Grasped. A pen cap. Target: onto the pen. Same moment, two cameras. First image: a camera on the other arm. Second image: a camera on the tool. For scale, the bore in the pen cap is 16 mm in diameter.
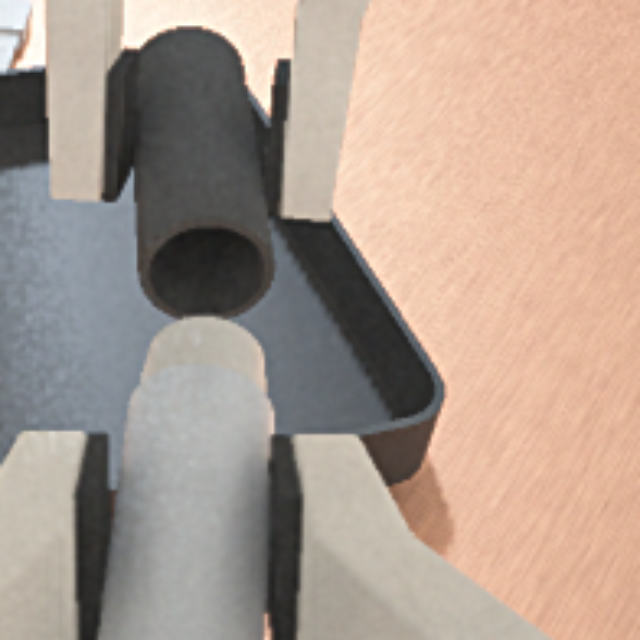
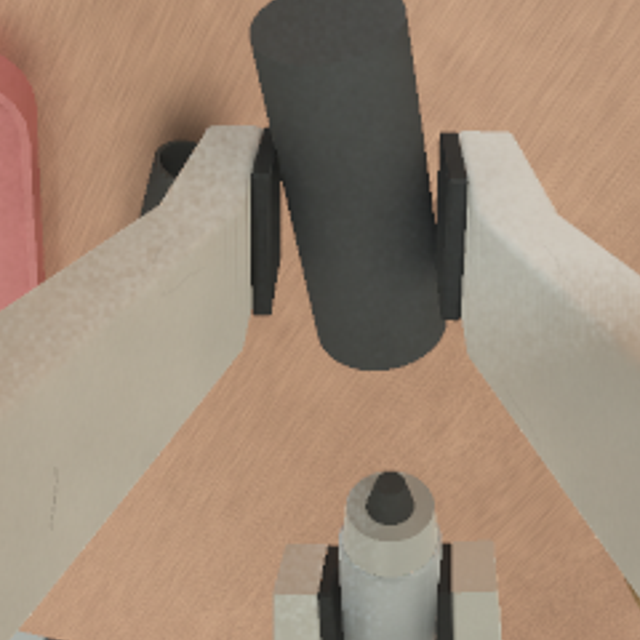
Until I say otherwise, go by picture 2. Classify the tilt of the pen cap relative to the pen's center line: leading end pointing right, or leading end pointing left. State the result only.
Right

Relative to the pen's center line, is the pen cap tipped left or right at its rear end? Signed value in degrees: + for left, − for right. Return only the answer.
7

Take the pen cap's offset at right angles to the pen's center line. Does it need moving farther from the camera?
No.

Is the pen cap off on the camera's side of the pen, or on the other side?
the other side

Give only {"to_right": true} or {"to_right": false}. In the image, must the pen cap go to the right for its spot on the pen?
{"to_right": true}

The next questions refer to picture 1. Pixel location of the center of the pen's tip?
[208, 326]

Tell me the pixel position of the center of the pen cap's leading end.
[207, 272]

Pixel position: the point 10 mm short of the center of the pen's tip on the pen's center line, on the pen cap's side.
[213, 274]

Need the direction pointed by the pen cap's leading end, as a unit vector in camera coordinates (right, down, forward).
[0.05, 0.74, -0.68]

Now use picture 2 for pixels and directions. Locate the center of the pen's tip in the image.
[390, 483]

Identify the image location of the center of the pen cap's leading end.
[382, 323]

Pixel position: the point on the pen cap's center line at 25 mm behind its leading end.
[358, 191]

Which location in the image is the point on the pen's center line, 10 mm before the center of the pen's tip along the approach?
[390, 442]

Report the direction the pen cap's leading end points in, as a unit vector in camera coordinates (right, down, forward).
[0.16, 0.78, 0.61]

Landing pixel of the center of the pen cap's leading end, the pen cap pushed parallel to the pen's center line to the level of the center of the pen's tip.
[382, 426]

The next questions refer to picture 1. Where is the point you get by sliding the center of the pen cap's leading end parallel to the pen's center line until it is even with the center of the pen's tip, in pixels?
[196, 391]

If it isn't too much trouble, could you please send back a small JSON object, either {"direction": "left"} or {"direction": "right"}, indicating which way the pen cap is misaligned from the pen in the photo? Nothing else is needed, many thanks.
{"direction": "left"}

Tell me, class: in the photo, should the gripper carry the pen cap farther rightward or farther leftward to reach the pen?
It should carry it farther rightward.
